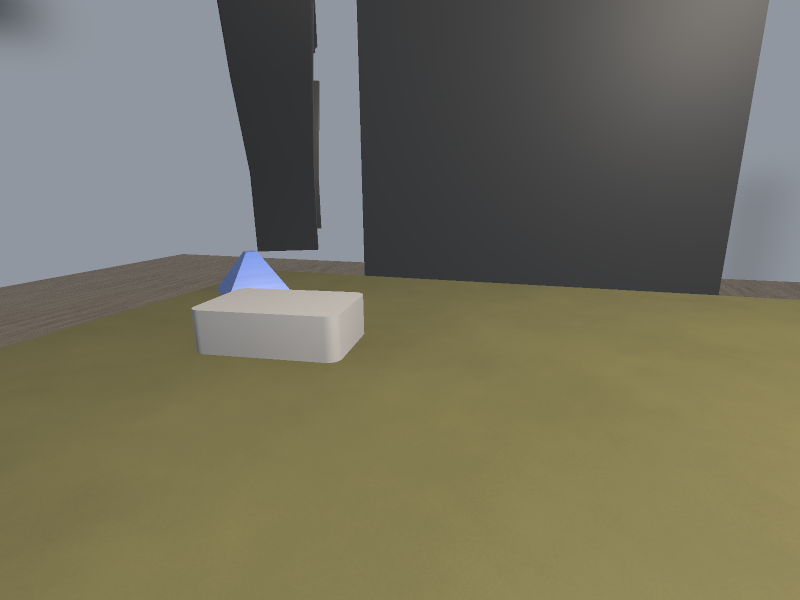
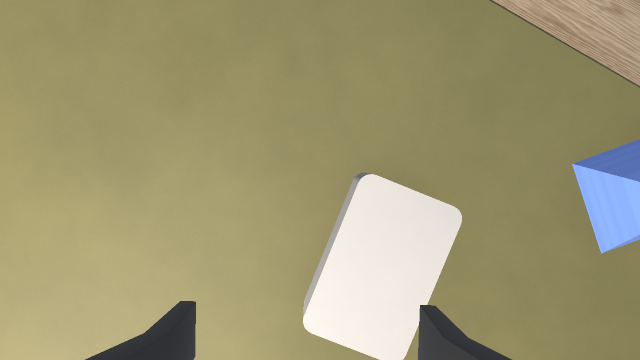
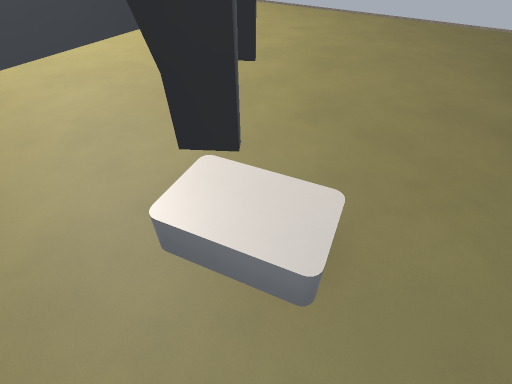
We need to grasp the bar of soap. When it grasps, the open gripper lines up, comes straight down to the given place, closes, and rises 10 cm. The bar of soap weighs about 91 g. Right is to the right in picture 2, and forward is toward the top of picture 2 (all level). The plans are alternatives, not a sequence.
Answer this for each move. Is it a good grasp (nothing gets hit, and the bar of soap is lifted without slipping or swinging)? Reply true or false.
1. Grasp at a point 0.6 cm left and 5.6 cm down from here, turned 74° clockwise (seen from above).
false
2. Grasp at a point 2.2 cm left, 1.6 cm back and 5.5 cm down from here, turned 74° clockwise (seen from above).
false
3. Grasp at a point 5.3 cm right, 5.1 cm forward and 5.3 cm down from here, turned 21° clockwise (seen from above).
true
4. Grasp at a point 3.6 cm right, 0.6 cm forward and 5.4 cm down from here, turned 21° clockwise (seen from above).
true
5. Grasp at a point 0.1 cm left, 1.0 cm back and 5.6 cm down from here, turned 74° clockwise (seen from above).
false
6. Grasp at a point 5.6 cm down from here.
false
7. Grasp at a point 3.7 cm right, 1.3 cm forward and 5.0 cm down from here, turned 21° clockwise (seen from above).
true
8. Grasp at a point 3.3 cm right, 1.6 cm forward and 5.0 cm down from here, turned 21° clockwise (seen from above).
true
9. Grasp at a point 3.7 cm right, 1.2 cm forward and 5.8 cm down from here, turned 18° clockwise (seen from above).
true
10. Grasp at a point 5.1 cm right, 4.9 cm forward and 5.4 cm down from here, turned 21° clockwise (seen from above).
true
